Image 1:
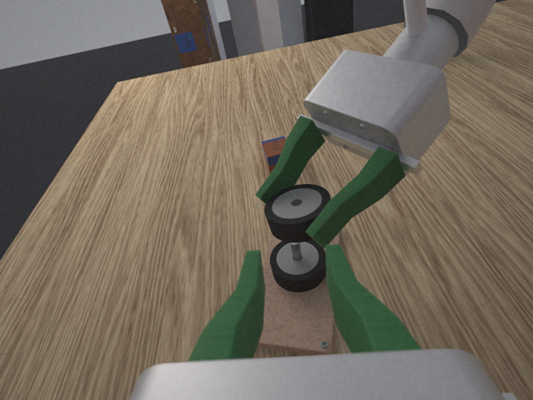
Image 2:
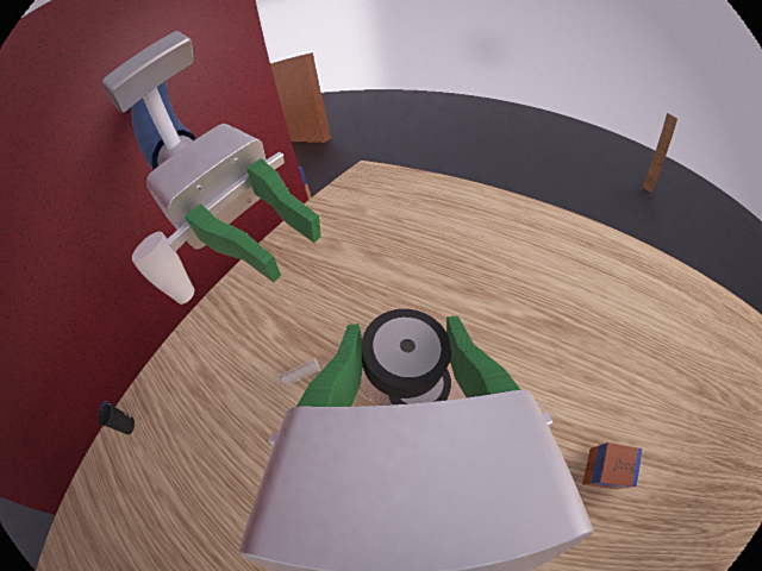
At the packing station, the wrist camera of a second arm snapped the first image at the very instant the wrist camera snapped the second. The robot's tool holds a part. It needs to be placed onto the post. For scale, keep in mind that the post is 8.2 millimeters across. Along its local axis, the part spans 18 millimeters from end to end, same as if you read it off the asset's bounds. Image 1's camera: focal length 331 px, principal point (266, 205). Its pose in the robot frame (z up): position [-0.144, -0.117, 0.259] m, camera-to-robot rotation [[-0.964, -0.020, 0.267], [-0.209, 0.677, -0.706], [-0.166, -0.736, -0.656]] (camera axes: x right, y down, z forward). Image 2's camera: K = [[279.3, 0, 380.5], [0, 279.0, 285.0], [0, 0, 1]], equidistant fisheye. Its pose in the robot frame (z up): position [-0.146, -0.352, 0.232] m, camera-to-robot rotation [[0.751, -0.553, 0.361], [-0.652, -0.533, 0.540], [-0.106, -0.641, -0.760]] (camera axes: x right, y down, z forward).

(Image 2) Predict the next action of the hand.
Swing the part's back end 9.2 degrees to the left, pivoting on its bottom. Shift the part 10.0 mm to the right and 2.8 mm away from the viewer. Then slide it straight on.
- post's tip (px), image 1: (294, 241)
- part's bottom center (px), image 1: (301, 221)
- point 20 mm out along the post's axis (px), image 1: (292, 224)
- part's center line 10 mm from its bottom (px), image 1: (298, 211)
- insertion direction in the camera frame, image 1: [0.17, 0.74, 0.66]
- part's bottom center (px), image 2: (403, 359)
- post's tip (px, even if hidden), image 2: (419, 372)
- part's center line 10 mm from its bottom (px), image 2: (405, 352)
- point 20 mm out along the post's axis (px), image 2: (419, 360)
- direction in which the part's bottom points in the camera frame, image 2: [-0.06, 0.65, 0.76]
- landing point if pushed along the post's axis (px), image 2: (405, 376)
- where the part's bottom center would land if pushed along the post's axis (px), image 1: (304, 246)
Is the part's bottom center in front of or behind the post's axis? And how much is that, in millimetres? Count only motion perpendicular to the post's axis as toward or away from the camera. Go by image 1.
6.9 mm in front
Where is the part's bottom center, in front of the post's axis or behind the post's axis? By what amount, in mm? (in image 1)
6.9 mm in front
